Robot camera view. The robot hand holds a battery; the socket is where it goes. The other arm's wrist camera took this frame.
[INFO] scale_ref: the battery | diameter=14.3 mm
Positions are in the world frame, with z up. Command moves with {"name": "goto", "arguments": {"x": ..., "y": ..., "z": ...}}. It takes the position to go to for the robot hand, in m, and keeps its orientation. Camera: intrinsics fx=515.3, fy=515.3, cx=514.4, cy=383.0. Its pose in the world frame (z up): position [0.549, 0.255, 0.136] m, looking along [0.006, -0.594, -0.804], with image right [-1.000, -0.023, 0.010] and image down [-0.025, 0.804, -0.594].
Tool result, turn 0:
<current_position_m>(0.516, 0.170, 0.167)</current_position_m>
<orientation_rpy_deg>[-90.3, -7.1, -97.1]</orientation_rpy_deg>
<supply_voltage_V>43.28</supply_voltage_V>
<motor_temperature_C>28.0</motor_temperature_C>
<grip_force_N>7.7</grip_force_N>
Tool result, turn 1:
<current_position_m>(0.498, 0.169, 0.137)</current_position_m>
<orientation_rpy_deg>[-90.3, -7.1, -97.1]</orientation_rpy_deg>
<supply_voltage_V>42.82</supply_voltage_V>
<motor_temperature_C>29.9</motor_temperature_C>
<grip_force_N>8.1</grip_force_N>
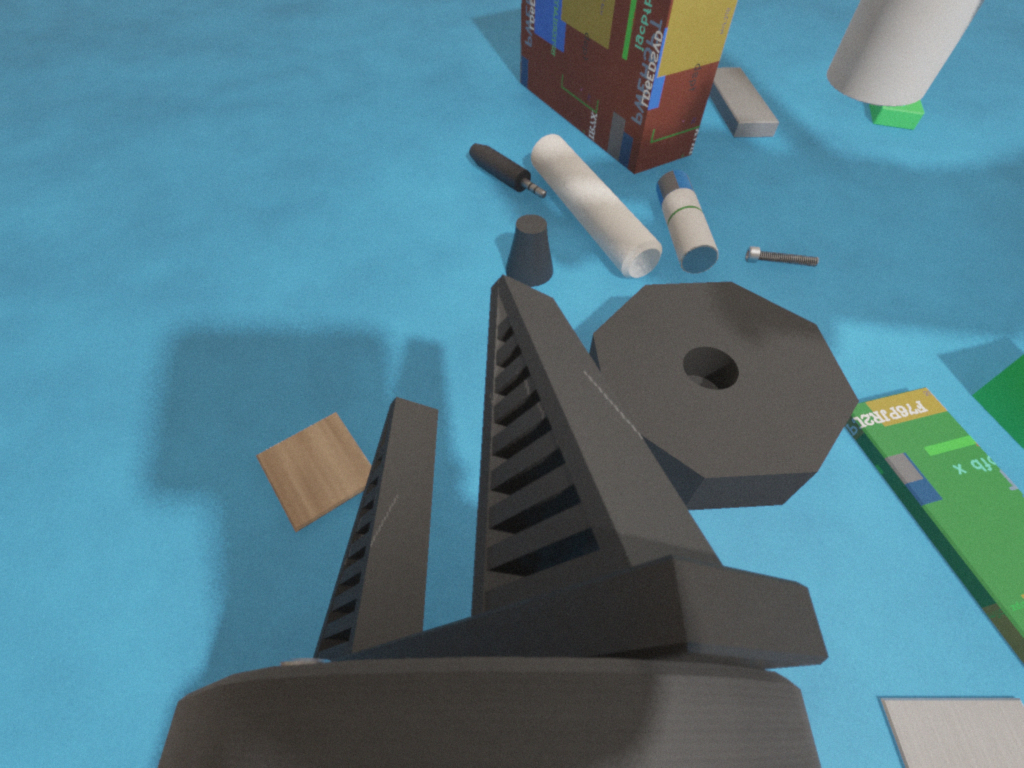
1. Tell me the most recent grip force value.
8.1 N

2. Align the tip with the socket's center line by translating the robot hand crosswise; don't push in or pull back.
{"name": "goto", "arguments": {"x": 0.497, "y": 0.163, "z": 0.137}}

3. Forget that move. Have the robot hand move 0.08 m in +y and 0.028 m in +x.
{"name": "goto", "arguments": {"x": 0.526, "y": 0.249, "z": 0.137}}

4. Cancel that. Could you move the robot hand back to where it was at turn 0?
{"name": "goto", "arguments": {"x": 0.516, "y": 0.170, "z": 0.167}}
